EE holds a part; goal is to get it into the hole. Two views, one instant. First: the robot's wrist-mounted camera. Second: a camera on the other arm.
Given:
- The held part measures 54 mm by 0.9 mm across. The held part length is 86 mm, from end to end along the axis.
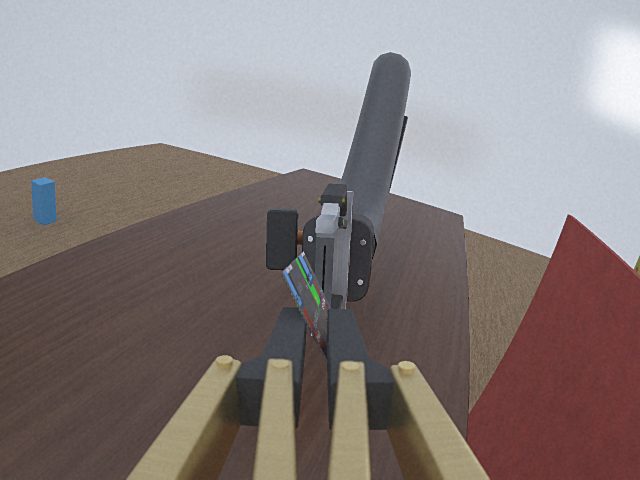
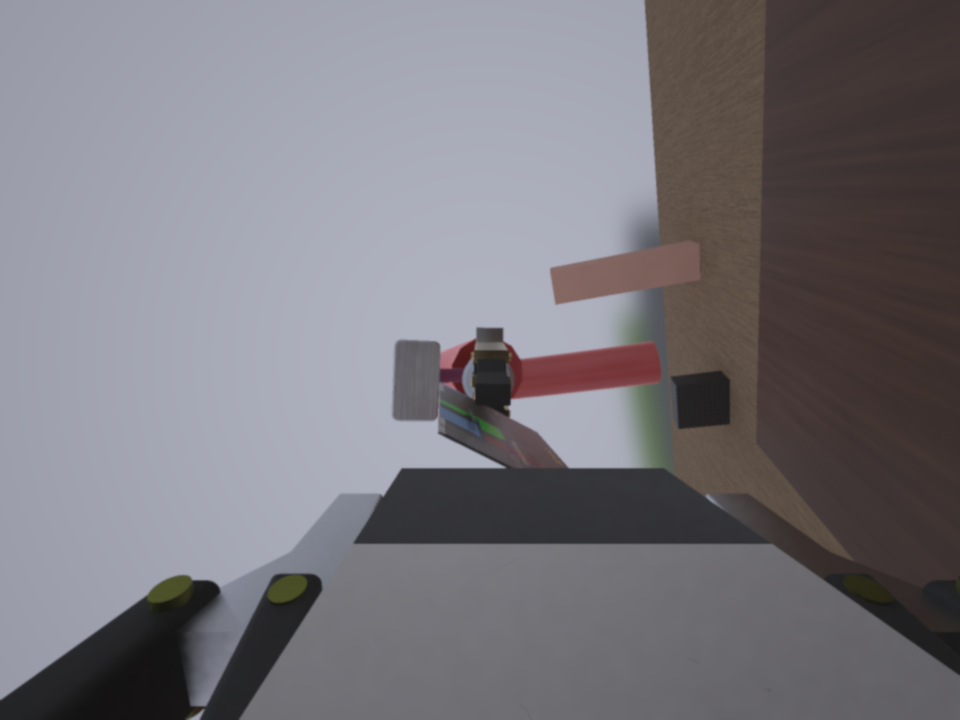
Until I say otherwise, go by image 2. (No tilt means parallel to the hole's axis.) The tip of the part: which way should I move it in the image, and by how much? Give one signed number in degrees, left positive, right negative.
5°

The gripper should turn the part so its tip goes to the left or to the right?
So the tip goes to the left.

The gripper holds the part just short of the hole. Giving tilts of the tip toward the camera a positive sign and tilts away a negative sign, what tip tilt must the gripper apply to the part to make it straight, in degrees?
+4°

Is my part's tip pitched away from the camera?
Yes.
